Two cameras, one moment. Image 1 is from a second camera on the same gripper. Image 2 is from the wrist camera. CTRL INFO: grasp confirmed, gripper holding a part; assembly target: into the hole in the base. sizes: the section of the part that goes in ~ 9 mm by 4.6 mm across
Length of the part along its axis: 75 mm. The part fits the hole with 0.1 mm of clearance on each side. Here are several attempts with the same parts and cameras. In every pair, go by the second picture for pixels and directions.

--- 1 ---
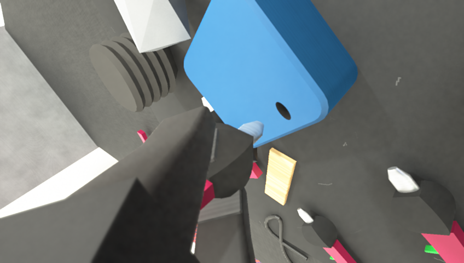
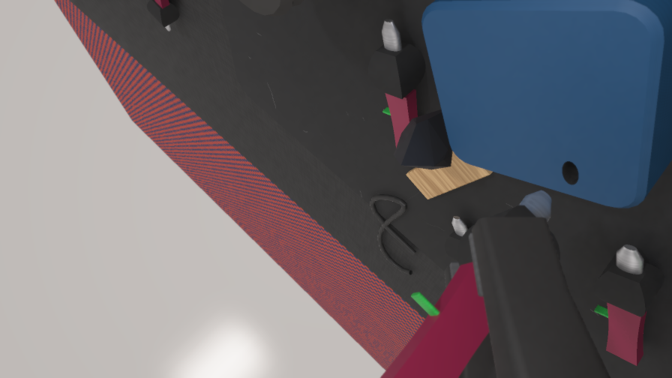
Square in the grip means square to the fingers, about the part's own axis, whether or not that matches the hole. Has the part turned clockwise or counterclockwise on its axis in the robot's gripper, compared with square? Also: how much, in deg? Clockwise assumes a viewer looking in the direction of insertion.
clockwise, 19.8°
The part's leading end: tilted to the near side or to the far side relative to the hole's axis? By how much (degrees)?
far side, 2.8°
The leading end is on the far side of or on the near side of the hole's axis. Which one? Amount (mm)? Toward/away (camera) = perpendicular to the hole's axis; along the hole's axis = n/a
near side, 2.4 mm
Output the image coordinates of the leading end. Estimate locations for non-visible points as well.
(545, 195)
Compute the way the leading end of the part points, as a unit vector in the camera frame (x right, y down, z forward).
[0.65, -0.64, 0.42]

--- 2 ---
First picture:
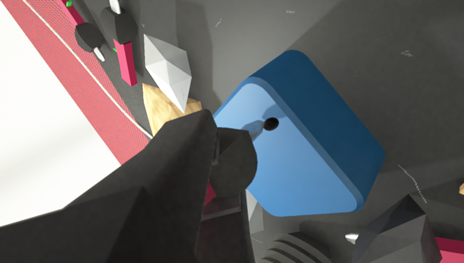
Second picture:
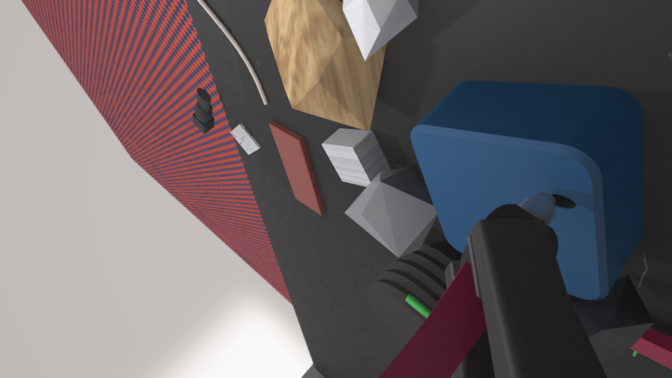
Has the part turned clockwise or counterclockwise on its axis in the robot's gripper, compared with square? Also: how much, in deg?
0.0°
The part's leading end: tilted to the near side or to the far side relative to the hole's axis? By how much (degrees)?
near side, 0.8°
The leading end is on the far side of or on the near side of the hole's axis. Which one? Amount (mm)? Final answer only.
near side, 1.9 mm
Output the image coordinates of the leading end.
(548, 195)
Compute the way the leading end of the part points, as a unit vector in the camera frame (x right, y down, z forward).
[0.66, -0.65, 0.38]

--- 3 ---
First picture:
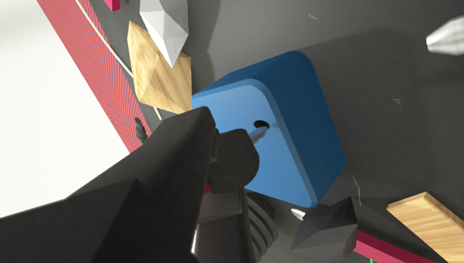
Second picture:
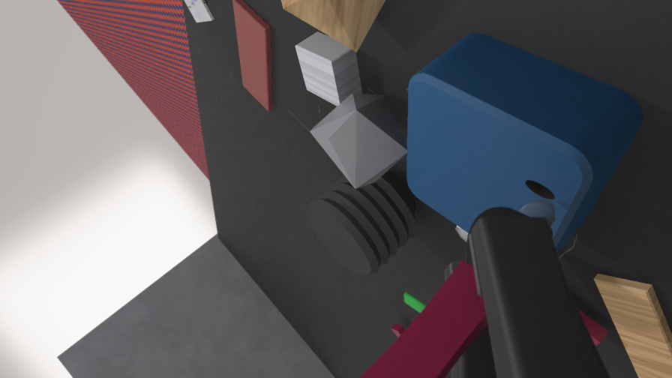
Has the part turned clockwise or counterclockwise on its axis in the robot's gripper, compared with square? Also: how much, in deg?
counterclockwise, 18.4°
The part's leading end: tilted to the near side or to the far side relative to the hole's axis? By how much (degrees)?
far side, 5.8°
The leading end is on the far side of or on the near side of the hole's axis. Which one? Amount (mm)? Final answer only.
near side, 0.9 mm
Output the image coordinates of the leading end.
(547, 203)
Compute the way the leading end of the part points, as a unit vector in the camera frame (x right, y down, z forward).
[0.69, -0.56, 0.45]
